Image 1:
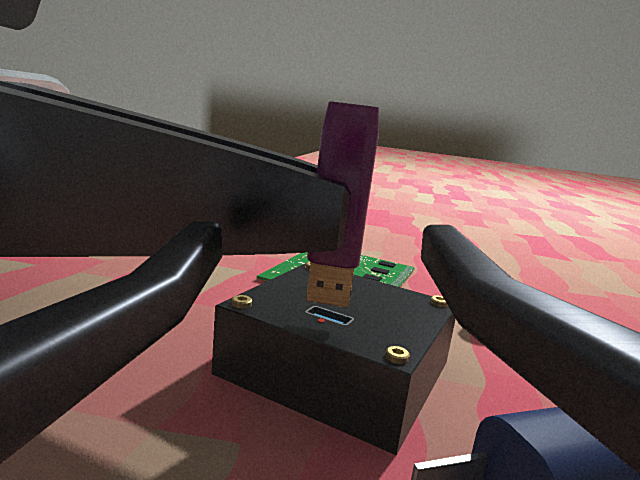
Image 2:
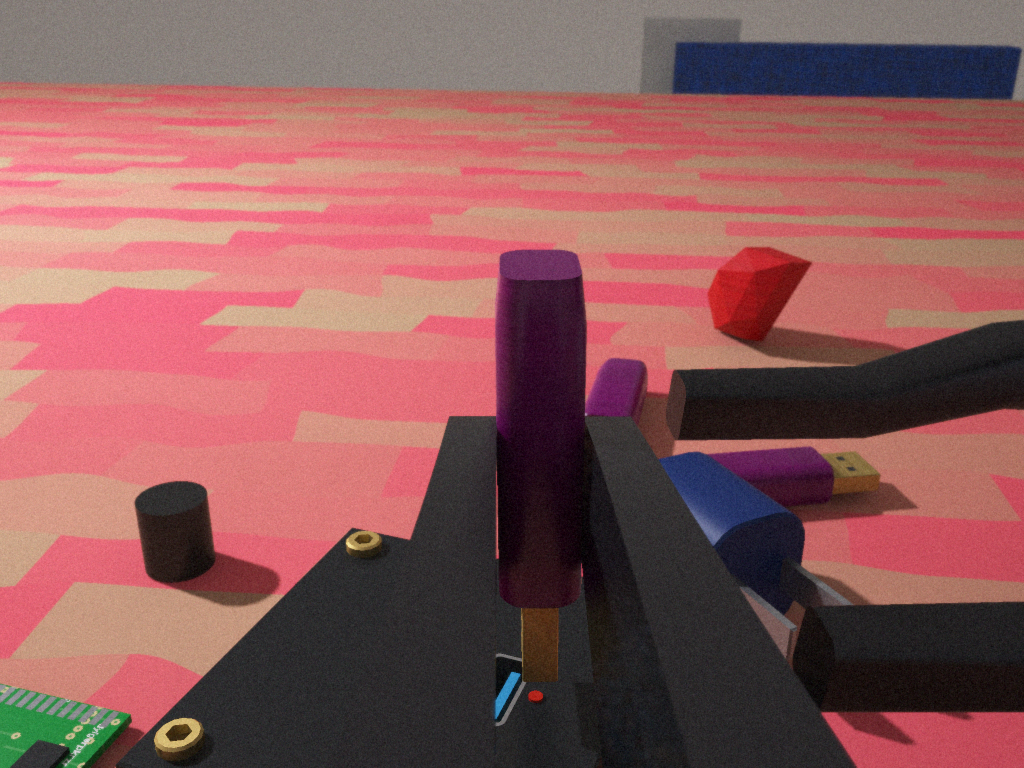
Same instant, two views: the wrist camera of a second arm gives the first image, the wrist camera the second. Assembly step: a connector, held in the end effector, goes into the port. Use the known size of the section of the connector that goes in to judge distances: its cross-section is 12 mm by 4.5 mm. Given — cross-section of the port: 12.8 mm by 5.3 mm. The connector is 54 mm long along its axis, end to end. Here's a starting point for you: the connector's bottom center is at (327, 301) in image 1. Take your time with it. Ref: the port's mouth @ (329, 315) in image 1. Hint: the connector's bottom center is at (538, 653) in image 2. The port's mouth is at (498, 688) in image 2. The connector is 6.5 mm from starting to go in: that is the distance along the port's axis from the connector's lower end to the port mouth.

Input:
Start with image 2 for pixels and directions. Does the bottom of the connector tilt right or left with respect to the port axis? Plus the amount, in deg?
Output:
right, 1°
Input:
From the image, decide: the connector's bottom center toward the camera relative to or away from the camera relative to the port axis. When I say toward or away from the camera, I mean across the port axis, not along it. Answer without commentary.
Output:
toward
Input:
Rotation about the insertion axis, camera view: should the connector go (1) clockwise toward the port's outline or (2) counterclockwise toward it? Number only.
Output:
1
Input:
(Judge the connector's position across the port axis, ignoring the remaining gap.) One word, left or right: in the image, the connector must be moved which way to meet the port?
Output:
left
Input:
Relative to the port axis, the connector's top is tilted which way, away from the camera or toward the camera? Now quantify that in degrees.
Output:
0°
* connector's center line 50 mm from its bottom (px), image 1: (352, 119)
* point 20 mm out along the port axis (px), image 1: (337, 251)
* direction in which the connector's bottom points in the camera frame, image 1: [-0.12, 0.96, 0.25]
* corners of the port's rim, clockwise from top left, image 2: (497, 655), (531, 664), (499, 724), (462, 714)
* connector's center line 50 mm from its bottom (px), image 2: (539, 294)
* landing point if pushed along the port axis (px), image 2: (537, 691)
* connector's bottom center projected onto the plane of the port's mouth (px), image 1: (325, 322)
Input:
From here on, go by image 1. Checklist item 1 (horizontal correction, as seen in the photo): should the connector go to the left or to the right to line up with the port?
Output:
Right
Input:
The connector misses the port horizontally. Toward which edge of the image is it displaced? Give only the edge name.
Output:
left
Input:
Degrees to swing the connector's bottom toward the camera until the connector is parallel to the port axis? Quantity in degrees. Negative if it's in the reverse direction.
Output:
-1
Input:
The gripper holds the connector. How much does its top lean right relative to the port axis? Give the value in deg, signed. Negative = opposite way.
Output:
0
